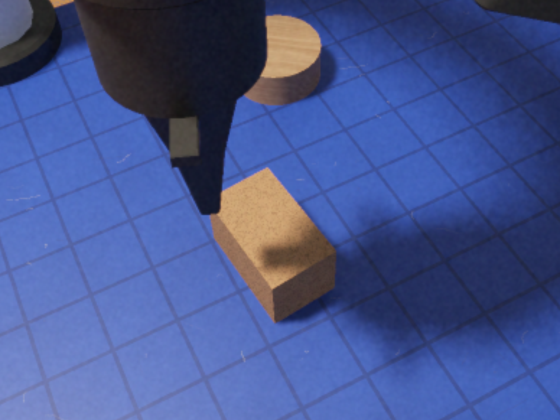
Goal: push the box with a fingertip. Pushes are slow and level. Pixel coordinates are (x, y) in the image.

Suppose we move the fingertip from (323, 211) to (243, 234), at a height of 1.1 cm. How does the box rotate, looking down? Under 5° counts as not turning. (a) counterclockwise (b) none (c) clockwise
a

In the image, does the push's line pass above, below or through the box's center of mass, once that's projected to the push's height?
Above it

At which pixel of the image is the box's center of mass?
(271, 244)

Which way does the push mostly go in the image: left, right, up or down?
left
